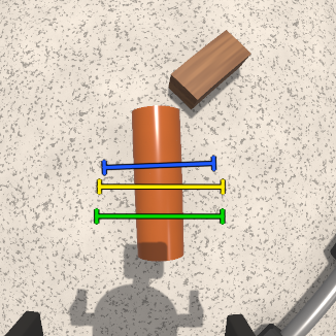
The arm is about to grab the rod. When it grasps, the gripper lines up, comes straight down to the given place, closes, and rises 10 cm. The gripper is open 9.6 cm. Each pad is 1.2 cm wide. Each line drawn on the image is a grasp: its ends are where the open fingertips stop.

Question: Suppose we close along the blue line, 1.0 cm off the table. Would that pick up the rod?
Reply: Yes.
